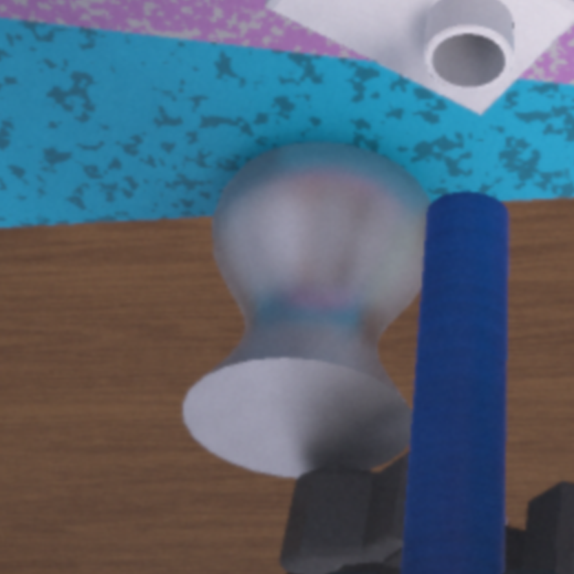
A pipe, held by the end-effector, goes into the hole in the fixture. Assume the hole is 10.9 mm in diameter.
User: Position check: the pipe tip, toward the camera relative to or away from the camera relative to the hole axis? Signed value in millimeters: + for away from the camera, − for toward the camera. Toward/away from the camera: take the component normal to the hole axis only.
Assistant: 1
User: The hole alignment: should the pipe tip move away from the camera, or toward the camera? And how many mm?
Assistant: toward, 1 mm
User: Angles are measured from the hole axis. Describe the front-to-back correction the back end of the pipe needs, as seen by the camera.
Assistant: Leaning toward the camera
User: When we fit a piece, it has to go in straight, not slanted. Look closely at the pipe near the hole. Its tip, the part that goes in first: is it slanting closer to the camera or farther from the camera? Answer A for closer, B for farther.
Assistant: A
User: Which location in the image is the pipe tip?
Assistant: [467, 215]
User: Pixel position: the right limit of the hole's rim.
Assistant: [505, 62]
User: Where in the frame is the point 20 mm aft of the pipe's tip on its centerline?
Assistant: [461, 357]
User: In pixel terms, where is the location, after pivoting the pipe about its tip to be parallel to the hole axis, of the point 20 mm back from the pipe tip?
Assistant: [464, 349]
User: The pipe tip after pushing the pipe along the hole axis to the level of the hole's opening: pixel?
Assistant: [472, 64]
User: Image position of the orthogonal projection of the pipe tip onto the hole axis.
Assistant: [463, 212]
